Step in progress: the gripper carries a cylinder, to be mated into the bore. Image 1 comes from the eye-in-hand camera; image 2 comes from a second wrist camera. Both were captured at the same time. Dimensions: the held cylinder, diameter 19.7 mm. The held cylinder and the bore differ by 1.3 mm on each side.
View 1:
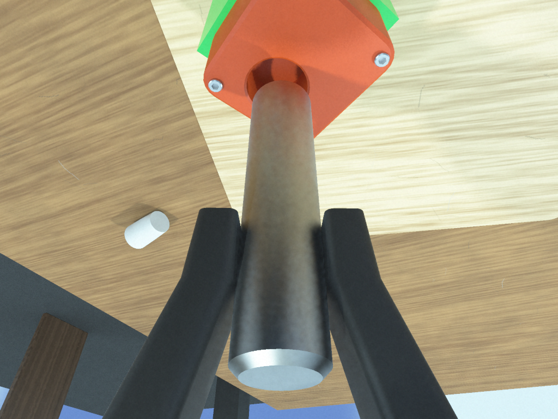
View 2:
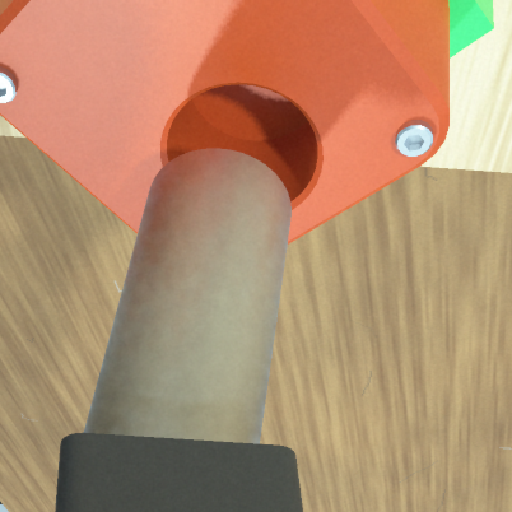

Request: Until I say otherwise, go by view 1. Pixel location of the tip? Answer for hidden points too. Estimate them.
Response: (281, 103)

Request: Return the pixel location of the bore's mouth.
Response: (277, 88)

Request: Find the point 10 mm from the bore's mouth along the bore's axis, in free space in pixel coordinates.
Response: (276, 104)

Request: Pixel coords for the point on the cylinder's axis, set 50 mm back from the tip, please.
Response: (281, 219)

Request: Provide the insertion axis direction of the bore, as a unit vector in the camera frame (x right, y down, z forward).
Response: [0.01, -0.76, 0.65]

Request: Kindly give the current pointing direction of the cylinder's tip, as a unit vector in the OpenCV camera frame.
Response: [0.01, -0.76, 0.65]

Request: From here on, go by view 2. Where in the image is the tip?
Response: (220, 201)

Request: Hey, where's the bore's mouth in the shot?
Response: (240, 158)

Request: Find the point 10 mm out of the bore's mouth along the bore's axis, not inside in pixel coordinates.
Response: (231, 204)

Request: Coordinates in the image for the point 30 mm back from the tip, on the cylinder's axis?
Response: (186, 368)

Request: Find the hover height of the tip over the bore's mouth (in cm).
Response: 1.18 cm

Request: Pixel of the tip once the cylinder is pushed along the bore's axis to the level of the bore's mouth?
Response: (232, 146)

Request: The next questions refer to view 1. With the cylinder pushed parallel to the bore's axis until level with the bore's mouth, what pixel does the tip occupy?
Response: (281, 84)

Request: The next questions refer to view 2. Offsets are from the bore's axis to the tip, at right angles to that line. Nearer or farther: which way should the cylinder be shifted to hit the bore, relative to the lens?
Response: Farther

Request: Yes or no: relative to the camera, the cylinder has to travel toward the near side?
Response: No

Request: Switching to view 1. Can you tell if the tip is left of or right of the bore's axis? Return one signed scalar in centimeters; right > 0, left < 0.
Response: 0.16

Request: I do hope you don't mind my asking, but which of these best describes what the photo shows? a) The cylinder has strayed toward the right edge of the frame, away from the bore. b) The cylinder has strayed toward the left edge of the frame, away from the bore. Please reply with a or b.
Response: a
